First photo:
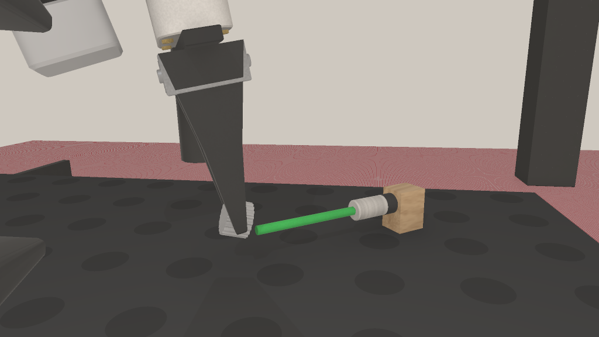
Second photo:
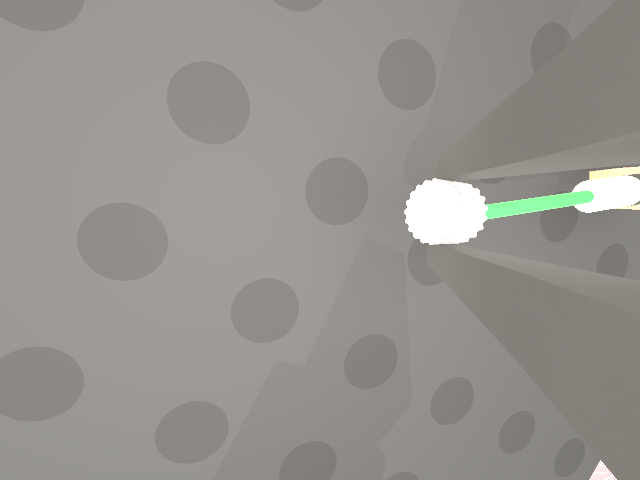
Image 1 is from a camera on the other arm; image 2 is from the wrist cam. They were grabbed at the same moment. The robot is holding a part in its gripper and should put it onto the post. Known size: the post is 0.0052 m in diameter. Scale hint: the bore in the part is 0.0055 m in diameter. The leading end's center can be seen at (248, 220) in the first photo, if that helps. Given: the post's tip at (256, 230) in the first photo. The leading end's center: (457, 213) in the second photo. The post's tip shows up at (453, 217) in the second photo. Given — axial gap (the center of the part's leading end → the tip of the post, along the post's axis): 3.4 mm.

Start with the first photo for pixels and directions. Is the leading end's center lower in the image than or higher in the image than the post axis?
Higher

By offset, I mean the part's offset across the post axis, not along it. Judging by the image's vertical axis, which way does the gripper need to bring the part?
Down

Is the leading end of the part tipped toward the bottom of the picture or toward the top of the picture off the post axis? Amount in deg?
20° down

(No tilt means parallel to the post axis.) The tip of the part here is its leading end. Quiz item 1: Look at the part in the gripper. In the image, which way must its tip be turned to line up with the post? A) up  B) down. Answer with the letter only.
A
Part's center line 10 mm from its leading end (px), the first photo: (230, 217)
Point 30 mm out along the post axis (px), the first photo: (201, 241)
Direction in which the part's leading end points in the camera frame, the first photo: [0.91, 0.21, 0.36]
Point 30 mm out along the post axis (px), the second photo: (374, 229)
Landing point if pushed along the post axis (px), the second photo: (466, 211)
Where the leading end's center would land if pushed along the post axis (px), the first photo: (254, 219)

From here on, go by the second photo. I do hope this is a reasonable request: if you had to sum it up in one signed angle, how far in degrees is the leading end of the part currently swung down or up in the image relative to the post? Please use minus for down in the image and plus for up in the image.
-6°

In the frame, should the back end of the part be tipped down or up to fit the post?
down
